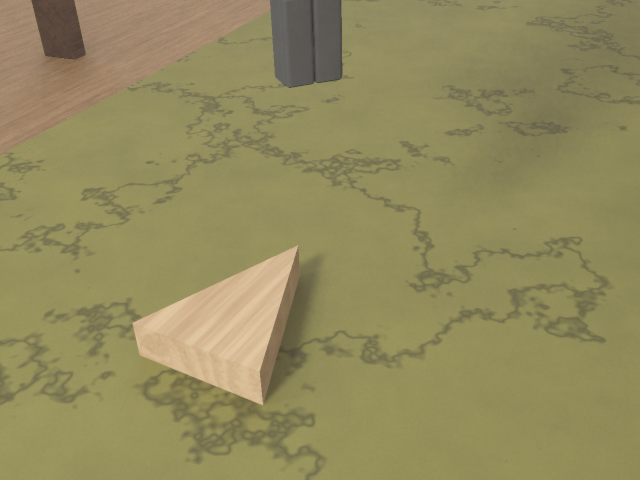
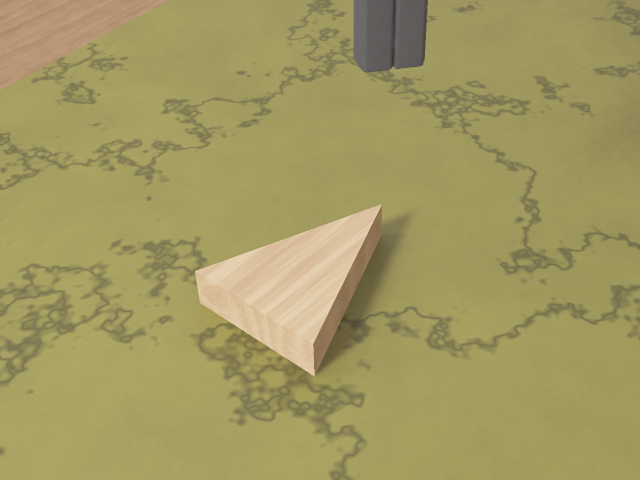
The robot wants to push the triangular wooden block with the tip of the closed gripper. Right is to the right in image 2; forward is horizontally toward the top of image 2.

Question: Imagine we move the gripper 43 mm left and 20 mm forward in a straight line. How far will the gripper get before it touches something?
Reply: All the way
